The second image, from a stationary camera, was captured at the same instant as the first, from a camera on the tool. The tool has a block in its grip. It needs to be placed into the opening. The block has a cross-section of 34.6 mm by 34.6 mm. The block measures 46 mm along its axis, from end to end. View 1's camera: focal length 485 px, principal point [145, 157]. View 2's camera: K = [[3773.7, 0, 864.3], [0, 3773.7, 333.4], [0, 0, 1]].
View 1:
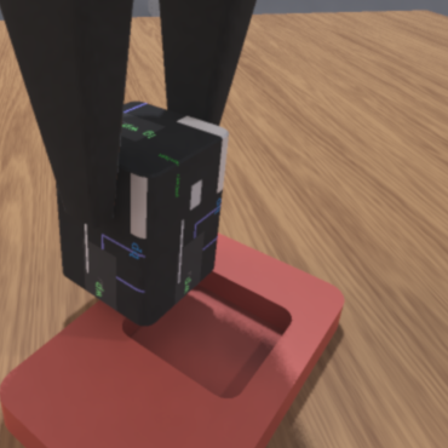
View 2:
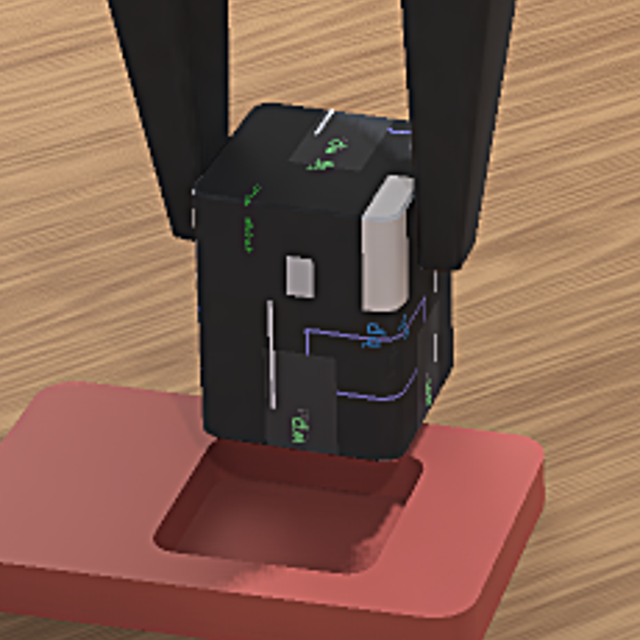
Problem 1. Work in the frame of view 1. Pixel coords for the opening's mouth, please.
[207, 320]

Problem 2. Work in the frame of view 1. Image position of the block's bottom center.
[139, 269]

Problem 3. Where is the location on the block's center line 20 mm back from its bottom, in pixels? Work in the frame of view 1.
[140, 214]

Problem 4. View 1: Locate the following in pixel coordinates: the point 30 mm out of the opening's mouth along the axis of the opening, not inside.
[216, 234]

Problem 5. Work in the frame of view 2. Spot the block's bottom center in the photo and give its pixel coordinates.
[330, 399]

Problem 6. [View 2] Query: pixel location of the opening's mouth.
[290, 502]

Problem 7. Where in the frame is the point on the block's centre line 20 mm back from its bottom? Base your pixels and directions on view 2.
[327, 295]

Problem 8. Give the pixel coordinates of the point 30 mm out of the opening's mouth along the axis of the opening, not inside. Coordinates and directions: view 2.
[283, 343]

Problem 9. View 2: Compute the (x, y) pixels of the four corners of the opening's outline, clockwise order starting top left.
[217, 431], [430, 457], [368, 577], [144, 548]

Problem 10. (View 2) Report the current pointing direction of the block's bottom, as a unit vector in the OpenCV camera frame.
[-0.05, 0.86, 0.50]

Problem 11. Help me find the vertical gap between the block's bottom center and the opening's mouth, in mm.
5.2

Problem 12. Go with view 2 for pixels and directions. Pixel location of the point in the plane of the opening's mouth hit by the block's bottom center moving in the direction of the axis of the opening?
[331, 425]

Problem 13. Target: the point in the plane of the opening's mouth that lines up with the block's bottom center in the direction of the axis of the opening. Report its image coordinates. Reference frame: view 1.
[139, 282]

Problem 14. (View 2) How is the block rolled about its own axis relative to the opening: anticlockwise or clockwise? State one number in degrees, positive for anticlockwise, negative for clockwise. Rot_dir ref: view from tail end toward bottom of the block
-0.9

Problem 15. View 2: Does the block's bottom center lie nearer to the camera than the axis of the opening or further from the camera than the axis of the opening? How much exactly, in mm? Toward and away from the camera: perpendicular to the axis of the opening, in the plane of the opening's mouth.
23.5 mm further

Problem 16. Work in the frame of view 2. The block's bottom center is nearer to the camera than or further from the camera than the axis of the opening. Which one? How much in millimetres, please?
23.5 mm further

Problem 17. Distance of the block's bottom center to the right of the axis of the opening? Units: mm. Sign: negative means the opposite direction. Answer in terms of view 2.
7.2

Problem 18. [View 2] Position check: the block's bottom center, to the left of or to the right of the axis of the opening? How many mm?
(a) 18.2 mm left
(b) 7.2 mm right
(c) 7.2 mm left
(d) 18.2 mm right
b

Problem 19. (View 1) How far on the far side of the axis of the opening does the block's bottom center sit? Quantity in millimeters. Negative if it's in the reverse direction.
13.5
